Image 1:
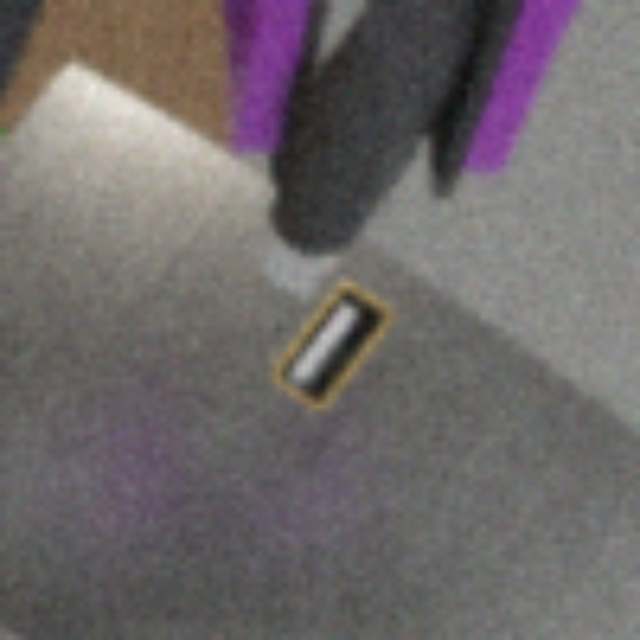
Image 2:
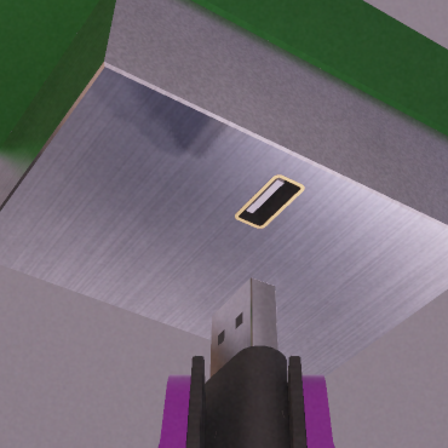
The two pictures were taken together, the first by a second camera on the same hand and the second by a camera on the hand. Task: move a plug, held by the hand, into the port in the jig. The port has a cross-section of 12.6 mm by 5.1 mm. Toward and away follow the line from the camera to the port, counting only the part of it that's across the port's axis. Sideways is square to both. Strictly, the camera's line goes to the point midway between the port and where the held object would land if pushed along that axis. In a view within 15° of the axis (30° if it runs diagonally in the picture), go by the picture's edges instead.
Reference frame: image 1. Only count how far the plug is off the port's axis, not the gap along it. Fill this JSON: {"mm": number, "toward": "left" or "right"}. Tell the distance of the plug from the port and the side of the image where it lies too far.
{"mm": 4.8, "toward": "left"}
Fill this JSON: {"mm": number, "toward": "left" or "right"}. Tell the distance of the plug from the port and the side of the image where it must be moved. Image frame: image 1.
{"mm": 4.8, "toward": "right"}
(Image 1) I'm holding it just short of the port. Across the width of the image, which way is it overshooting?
To the left.
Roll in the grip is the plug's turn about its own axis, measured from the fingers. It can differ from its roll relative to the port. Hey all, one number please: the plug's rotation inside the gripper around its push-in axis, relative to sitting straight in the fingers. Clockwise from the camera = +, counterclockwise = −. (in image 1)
31°
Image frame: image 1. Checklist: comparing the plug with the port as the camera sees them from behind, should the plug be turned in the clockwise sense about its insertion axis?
Yes
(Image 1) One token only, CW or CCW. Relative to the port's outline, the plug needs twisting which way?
CW
